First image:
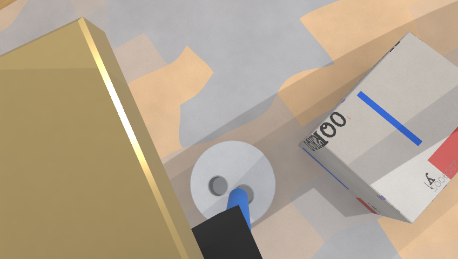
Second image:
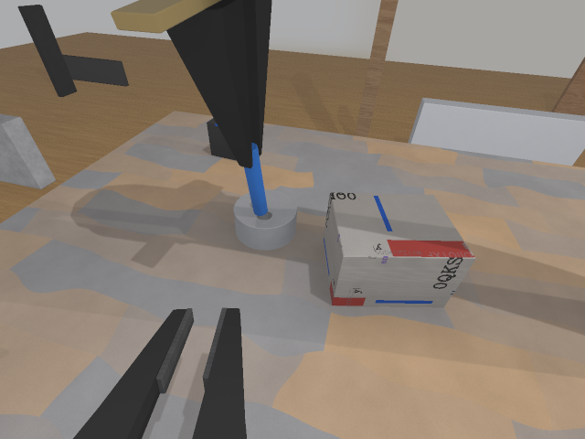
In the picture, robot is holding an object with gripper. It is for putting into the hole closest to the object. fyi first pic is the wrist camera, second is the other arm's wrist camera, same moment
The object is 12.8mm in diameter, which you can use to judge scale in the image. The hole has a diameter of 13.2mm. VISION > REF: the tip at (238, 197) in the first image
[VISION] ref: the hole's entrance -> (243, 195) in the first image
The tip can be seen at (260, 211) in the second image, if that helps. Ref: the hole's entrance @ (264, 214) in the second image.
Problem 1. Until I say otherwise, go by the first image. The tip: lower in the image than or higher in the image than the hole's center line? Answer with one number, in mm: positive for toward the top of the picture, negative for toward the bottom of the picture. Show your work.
Tip at (238, 197), hole at (243, 195)
Gap along the axis ≈ 3.0 mm
Pushed straight in, it lands at (238, 197)
Its miss has a component of 2.2 px toward the bottom of the picture
Scale that way ≈ 1.52 px/mm
Offset = 2.2 / 1.52 = 1.4 mm
Final answer: -1.4

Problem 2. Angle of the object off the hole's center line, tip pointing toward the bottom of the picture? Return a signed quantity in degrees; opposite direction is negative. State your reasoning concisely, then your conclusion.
Tip at (238, 197)
10 mm back along its center line: (238, 201)
If it were straight, that would be at (237, 198)
The difference has a component of 2.8 px toward the bottom of the picture
At about 1.63 px/mm, that's 2.8 / 1.63 = 1.7 mm
Its tail end leans asin(1.7 / 10) = 10° that way, so its tip points toward the top of the picture
Final answer: -10
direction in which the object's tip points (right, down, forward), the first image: [0.04, 0.00, 1.00]
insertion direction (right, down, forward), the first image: [0.09, 0.17, 0.98]
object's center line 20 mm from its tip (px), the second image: (257, 195)
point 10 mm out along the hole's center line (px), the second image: (264, 205)
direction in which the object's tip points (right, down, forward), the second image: [0.06, 0.65, 0.76]
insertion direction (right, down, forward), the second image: [-0.04, 0.76, 0.65]
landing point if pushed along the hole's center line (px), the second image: (260, 213)
